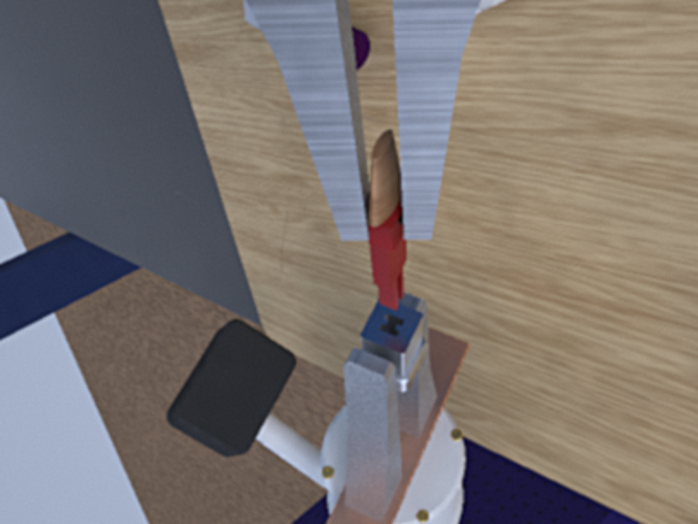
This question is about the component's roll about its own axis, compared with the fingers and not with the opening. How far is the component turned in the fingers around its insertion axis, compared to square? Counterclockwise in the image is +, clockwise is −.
-26°

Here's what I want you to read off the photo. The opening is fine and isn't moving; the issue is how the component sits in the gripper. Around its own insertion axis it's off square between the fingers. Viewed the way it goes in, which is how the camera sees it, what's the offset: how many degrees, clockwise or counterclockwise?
26 degrees clockwise

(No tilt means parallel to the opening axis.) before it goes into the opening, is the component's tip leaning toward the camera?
no
